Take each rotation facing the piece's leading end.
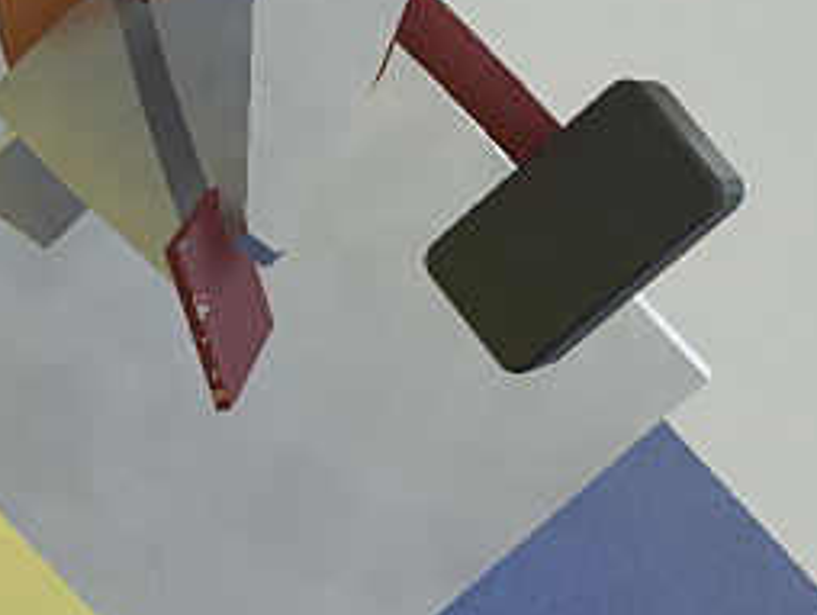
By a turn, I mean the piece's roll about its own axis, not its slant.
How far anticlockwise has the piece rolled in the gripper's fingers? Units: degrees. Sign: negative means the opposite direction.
-28
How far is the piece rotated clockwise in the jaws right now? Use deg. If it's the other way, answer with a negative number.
+28
